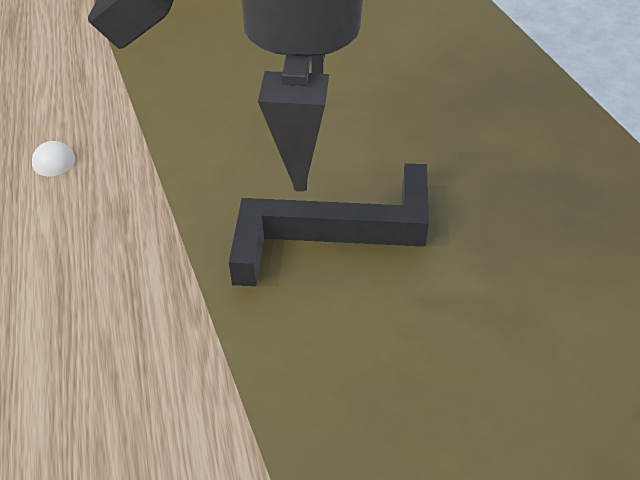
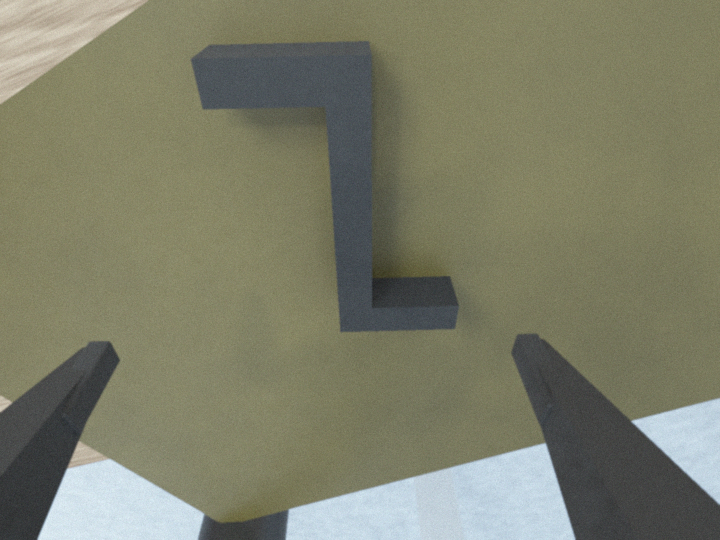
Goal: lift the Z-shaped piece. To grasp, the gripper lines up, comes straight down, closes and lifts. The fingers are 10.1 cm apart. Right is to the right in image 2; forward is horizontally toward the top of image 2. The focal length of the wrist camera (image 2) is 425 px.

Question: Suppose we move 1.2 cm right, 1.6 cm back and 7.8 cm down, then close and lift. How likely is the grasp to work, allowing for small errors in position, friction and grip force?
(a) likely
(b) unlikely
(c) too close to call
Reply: b
